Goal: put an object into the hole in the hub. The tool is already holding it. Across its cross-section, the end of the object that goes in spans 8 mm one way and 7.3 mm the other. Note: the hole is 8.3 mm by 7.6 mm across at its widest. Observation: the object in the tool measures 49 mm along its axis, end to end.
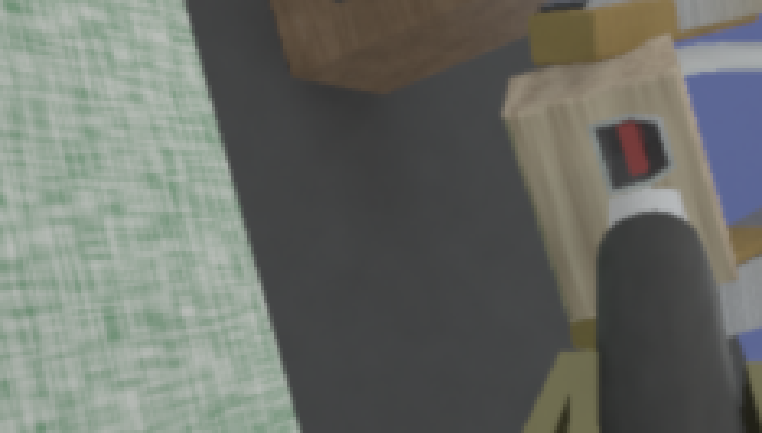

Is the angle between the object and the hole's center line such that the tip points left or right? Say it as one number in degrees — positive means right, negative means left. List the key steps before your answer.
Tip at (652, 221)
30 mm back along its center line: (667, 378)
If it were straight, that would be at (669, 369)
The difference has a component of 3.4 px left
At about 12.07 px/mm, that's 3.4 / 12.07 = 0.3 mm
Its tail end leans asin(0.3 / 30) = 1° that way, so its tip points right
Final answer: 1

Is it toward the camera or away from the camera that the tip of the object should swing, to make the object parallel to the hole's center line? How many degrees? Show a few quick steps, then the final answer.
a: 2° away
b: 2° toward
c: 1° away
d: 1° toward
Tip at (652, 221)
30 mm back along its center line: (667, 378)
If it were straight, that would be at (669, 369)
The difference has a component of 9.3 px away from the camera
At about 10.85 px/mm, that's 9.3 / 10.85 = 0.9 mm
Its tail end leans asin(0.9 / 30) = 2° that way, so its tip points toward the camera
Final answer: a

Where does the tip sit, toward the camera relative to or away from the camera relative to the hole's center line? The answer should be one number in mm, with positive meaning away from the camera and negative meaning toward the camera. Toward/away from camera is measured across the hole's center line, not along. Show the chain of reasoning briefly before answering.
Tip at (652, 221), hole at (633, 151)
Gap along the axis ≈ 20.5 mm
Pushed straight in, it lands at (644, 153)
Its miss has a component of 2.6 px away from the camera
Scale that way ≈ 7.73 px/mm
Offset = 2.6 / 7.73 = 0.3 mm
Final answer: 0.3

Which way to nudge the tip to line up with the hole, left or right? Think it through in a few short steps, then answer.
Tip at (652, 221), hole at (633, 151)
Gap along the axis ≈ 20.5 mm
Pushed straight in, it lands at (644, 153)
Its miss has a component of 11.1 px right
Scale that way ≈ 8.22 px/mm
Offset = 11.1 / 8.22 = 1.4 mm
Final answer: Left

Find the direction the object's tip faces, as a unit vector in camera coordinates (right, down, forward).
[0.06, -0.27, 0.96]

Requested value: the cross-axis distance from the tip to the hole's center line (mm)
1.4 mm
